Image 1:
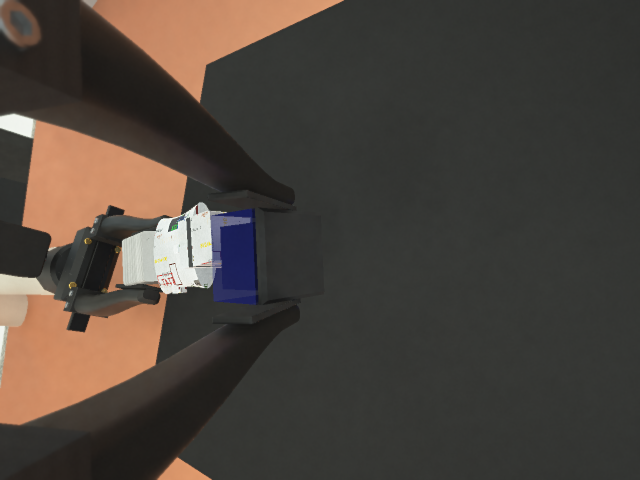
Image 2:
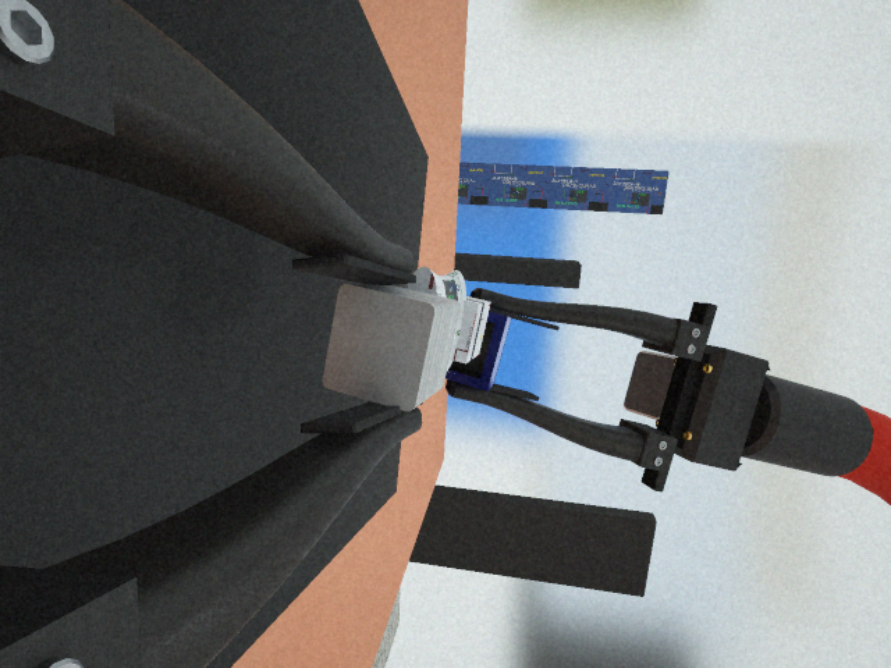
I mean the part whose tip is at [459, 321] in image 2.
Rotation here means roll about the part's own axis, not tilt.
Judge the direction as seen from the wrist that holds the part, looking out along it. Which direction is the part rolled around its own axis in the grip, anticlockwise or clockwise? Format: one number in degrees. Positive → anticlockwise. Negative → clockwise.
-17

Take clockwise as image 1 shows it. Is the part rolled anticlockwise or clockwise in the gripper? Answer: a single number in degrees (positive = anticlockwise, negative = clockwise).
17

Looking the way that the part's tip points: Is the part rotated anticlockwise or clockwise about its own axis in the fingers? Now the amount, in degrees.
clockwise, 17 deg

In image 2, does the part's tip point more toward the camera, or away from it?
away
